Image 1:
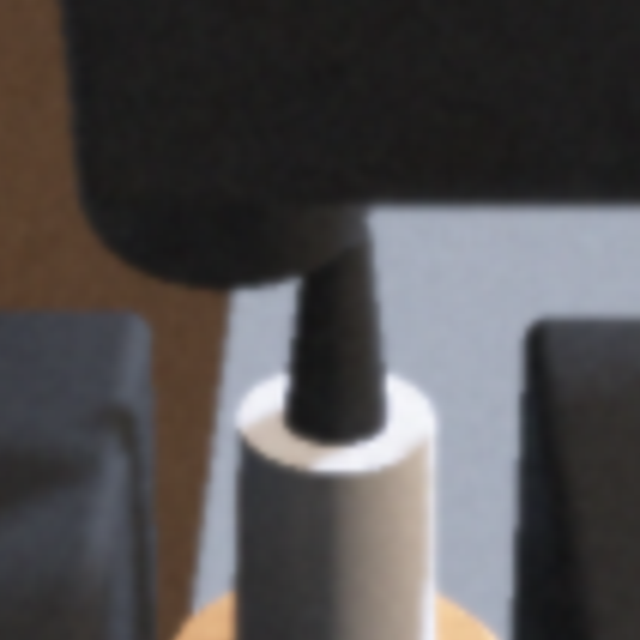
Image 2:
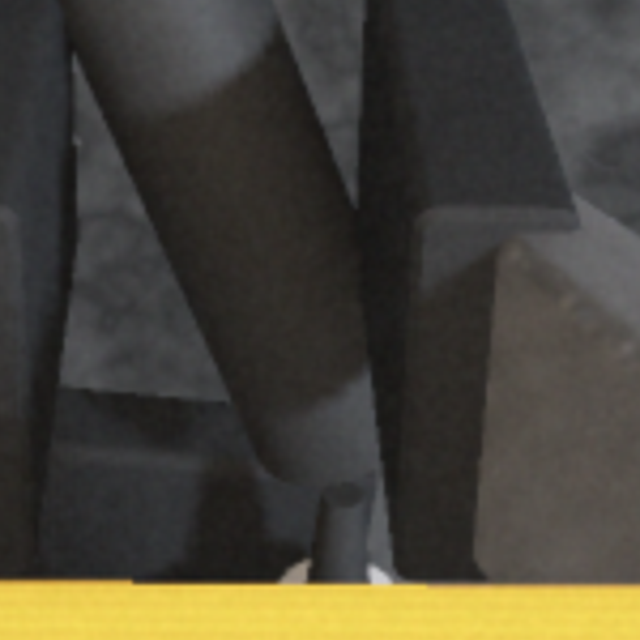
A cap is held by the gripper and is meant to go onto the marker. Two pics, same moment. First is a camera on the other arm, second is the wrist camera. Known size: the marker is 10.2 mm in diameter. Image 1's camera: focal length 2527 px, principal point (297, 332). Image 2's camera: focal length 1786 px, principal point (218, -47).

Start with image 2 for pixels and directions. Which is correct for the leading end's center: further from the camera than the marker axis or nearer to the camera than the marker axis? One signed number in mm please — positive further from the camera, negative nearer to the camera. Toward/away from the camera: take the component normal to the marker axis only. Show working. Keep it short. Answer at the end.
Image 2: leading end at (341, 422), marker at (342, 494)
Image 1: leading end at (227, 180), marker at (338, 231)
Let g be the gap along the axis, d the offset away from image 2's camera, and s the offset to the right in image 2
s ≈ -0.3 mm
In image 2 it looks 5.1 mm out along the axis: 0.76 g + 0.65 d = 5.1
In image 1 it looks -5.0 mm across the axis (right is positive): -1.0 d + 0.09 s = -5.0
Solving: g = 2.5 mm, d = 5.0 mm
Final answer: 5.0
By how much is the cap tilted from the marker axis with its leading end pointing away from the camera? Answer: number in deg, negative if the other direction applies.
3
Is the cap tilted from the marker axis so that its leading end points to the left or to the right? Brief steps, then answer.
Leading end at (341, 422)
30 mm back along its center line: (199, 86)
If it were straight, that would be at (356, 60)
The difference has a component of 156.3 px to the left
At about 14.9 px/mm, that's 156.3 / 14.9 = 10.5 mm
Its rear end leans asin(10.5 / 30) = 20° that way, so its leading end points to the right
Final answer: Right
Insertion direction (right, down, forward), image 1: [0.00, 0.86, 0.50]
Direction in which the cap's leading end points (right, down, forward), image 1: [-0.01, 0.63, 0.78]
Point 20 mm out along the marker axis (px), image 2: (352, 258)
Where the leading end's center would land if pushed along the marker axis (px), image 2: (340, 448)
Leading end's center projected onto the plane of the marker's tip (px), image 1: (227, 228)
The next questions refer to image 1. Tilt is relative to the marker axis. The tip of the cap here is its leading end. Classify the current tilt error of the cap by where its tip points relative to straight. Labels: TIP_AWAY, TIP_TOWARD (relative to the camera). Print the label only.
TIP_AWAY
